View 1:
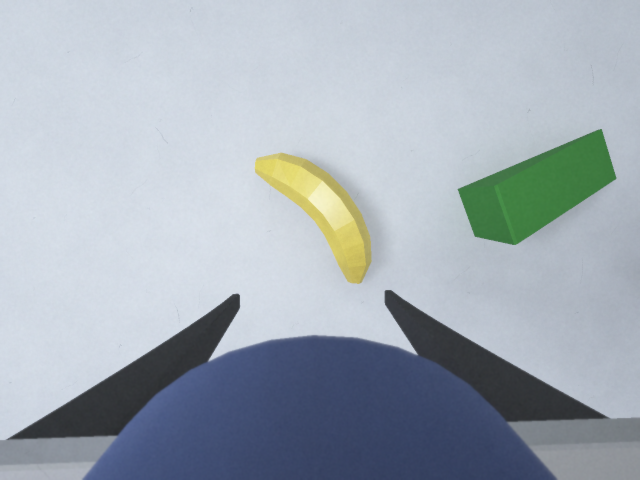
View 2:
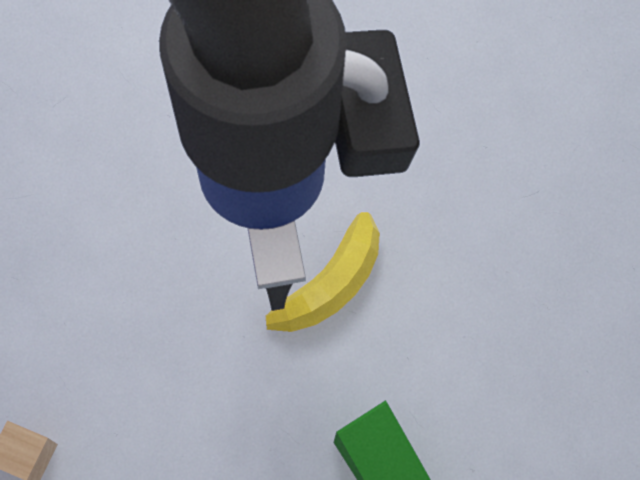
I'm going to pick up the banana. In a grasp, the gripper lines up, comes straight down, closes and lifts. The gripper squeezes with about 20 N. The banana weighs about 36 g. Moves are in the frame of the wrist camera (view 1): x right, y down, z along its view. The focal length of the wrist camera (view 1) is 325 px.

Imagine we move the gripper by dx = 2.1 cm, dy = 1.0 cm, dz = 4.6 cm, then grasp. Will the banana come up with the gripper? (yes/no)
no
